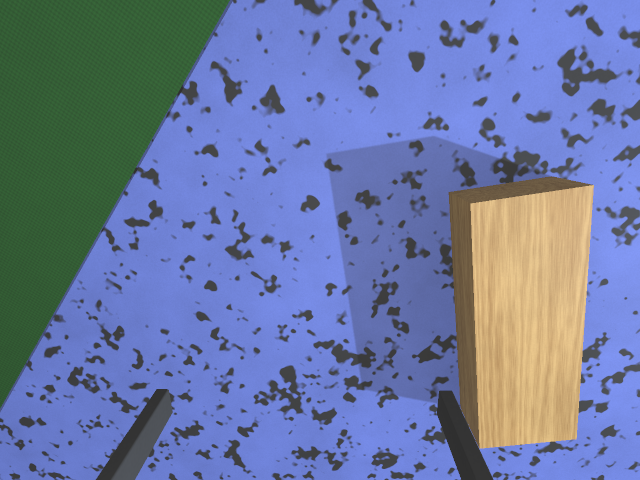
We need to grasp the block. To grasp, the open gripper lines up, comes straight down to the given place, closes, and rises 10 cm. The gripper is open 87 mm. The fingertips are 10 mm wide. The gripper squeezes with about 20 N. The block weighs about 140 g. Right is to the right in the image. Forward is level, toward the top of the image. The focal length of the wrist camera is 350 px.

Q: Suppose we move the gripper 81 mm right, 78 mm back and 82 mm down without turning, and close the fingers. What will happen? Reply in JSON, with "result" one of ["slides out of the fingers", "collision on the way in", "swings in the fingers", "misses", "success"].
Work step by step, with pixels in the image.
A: Open fingertips: (376, 408) and (520, 409)
Their height above the table: 15 mm
Way in: a finger hits the block at (534, 436).
Answer: {"result": "collision on the way in"}
